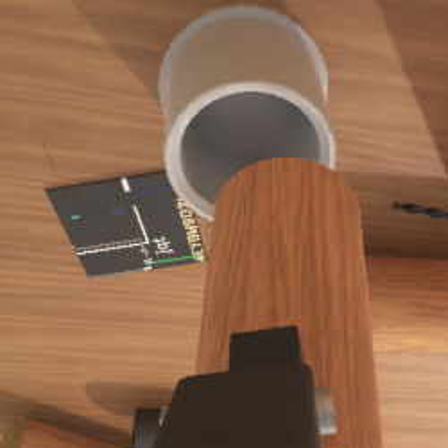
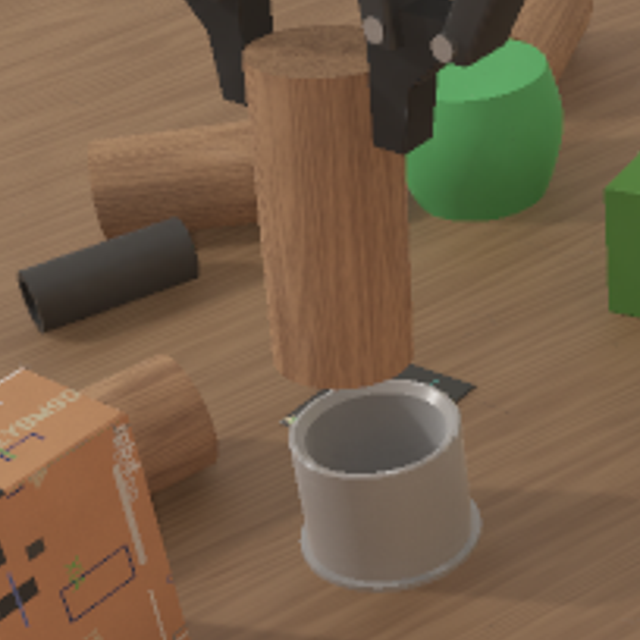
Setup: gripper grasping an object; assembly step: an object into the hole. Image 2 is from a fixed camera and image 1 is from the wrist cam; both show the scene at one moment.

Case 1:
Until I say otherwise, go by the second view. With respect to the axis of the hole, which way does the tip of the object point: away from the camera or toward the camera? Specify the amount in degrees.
toward, 2.9°
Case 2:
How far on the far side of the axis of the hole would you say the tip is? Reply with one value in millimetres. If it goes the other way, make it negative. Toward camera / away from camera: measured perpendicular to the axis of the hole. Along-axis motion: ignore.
-5
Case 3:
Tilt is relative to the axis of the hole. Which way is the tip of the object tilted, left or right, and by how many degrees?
Left, 4.8 degrees
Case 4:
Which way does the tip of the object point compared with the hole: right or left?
Left
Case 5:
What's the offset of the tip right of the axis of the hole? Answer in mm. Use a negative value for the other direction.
-4
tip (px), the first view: (286, 220)
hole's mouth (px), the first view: (251, 162)
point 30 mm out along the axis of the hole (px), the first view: (259, 251)
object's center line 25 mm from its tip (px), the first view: (286, 307)
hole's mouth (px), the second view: (374, 425)
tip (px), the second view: (343, 354)
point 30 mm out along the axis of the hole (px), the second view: (356, 308)
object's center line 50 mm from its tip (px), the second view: (327, 123)
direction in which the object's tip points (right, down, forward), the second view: [0.02, 0.77, 0.63]
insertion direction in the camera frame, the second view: [0.10, 0.73, 0.67]
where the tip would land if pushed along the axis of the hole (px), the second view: (357, 440)
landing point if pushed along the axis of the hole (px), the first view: (278, 157)
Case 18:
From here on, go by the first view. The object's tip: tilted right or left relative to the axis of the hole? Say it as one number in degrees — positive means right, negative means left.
5.5
